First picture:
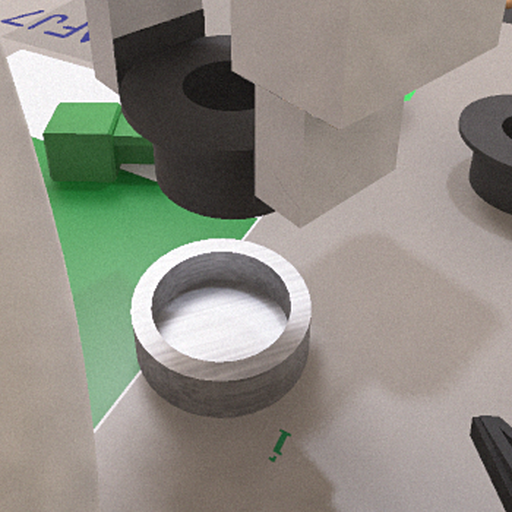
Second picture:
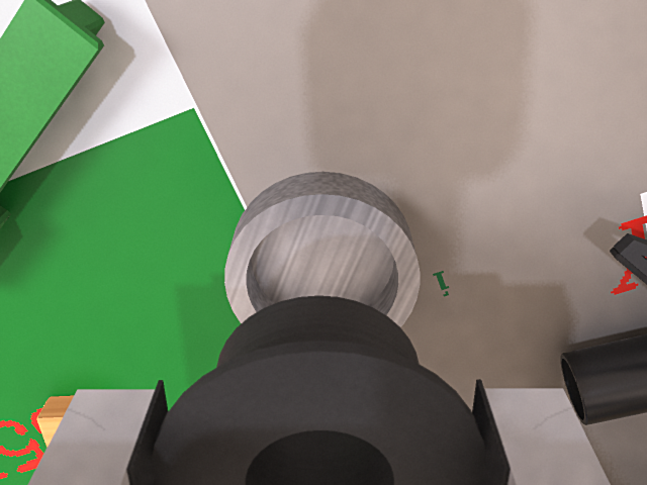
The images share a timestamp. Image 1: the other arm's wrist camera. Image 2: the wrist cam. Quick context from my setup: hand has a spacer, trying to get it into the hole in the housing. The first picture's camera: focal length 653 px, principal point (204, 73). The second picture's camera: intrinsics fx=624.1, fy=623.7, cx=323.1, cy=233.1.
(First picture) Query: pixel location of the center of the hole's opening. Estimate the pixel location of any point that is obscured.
(220, 301)

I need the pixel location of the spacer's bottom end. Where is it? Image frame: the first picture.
(232, 166)

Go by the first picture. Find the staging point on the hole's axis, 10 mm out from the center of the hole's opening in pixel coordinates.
(219, 270)

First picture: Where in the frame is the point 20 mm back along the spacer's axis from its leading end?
(231, 85)

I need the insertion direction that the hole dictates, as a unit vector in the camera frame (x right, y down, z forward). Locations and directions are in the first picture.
[0.04, 0.88, 0.48]

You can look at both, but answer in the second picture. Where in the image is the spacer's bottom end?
(318, 381)

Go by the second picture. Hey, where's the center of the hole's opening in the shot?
(322, 283)

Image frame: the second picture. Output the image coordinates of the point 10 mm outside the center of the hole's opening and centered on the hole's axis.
(321, 310)

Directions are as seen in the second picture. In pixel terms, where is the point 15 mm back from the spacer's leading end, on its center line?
(319, 454)

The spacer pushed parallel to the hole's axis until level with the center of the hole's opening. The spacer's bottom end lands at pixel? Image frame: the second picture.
(320, 265)

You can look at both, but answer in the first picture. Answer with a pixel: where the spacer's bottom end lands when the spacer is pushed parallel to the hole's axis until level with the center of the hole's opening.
(234, 290)

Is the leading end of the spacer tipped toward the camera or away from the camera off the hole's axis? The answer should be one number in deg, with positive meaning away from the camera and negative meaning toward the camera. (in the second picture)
0

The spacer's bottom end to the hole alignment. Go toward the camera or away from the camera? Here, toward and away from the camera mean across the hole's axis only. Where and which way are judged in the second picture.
Away

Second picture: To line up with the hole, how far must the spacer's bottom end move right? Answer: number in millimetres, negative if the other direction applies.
0.4

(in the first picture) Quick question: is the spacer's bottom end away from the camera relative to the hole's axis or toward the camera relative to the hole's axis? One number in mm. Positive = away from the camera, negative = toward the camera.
3.1

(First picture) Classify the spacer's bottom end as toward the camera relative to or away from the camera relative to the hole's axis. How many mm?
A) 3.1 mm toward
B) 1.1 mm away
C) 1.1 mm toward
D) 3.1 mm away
D
